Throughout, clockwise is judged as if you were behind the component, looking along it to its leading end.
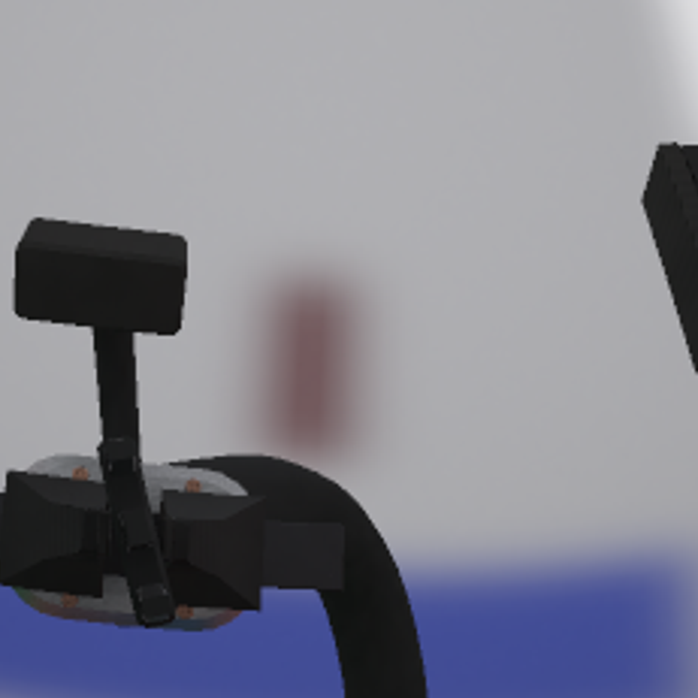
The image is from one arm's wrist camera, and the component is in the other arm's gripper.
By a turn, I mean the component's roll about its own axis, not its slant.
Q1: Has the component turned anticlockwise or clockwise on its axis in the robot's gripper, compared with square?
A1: Clockwise

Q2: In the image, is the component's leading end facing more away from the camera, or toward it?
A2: Toward

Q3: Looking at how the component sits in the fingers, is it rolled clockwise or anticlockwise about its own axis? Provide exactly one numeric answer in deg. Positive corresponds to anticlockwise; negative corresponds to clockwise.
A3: -17.1
